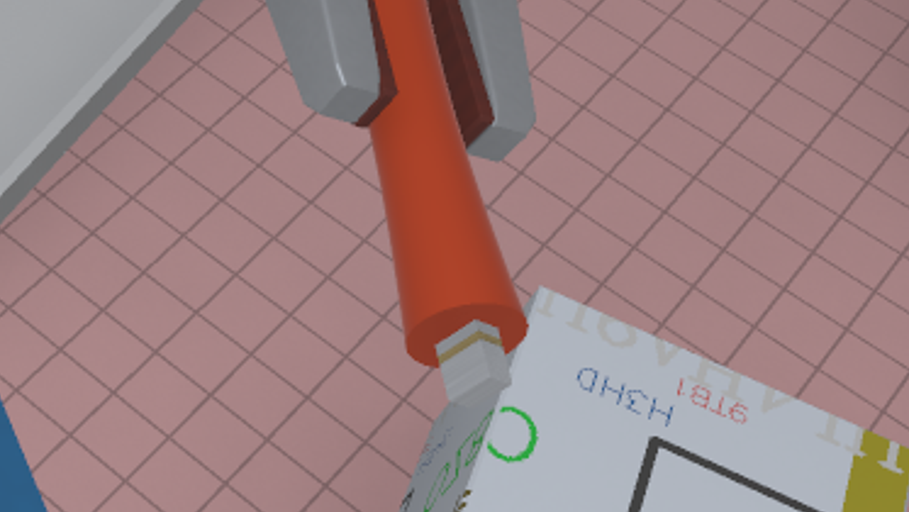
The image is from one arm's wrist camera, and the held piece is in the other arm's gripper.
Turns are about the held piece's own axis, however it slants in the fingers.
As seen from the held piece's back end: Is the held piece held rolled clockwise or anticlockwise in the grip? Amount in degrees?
Anticlockwise, 9°
